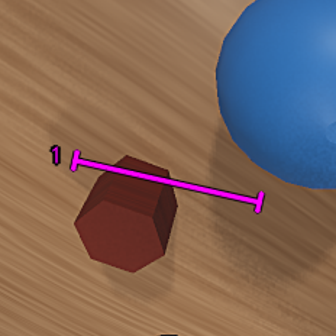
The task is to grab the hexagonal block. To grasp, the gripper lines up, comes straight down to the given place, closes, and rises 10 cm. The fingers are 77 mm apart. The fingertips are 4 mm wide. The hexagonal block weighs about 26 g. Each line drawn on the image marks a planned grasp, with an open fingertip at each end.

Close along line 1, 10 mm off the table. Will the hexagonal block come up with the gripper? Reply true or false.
false
